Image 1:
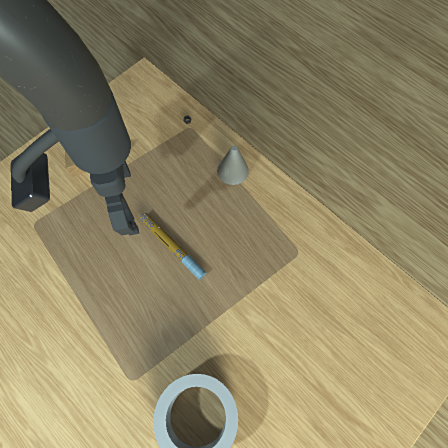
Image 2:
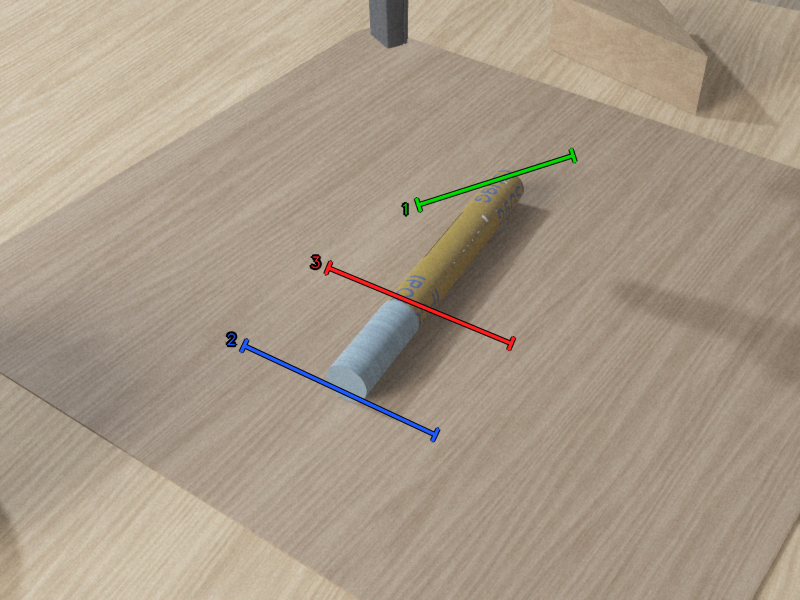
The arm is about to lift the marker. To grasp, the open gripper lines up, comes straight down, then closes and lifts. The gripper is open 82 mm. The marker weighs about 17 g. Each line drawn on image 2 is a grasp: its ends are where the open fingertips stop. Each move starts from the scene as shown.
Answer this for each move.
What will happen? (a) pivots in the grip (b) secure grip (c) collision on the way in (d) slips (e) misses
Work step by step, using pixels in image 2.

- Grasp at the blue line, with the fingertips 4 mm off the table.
Open fingertips: [244, 345] and [435, 434]
Way in: clear.
The fingers overlap it by 12 mm from their tips.
Width at the pads: 15 mm
Once gripped, the pads press on it head-on.
Weight: about 17 g
Center of mass: [435, 274], 68 mm horizontally from the middle of where it's gripped
The pads can hold that.
Answer: b

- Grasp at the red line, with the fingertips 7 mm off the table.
Open fingertips: [328, 267] and [511, 343]
Way in: clear.
The fingers overlap it by 9 mm from their tips.
Width at the pads: 16 mm
Once gripped, the pads press on it head-on.
Weight: about 17 g
Center of mass: [435, 274], 18 mm horizontally from the middle of where it's gripped
The pads can hold that.
Answer: b
